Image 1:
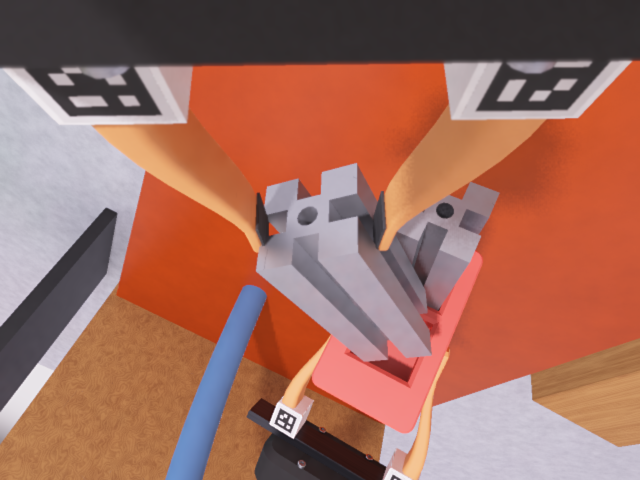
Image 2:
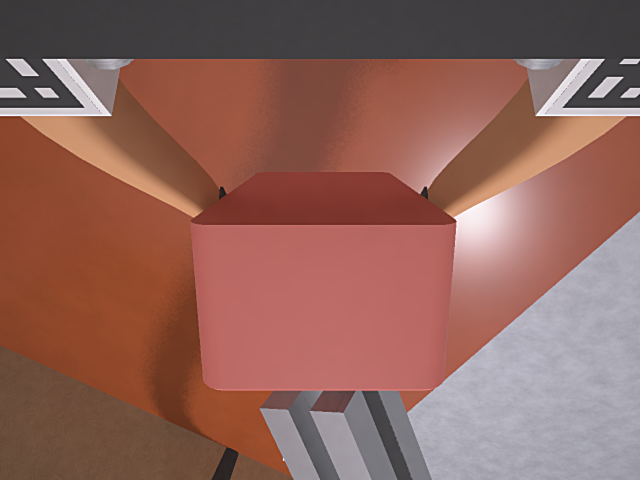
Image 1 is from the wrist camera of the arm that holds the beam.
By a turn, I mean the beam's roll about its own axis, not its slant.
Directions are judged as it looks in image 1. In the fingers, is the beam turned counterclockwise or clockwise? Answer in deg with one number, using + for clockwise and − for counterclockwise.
3
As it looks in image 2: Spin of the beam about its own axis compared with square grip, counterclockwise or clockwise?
Counterclockwise
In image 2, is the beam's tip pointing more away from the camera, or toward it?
Toward
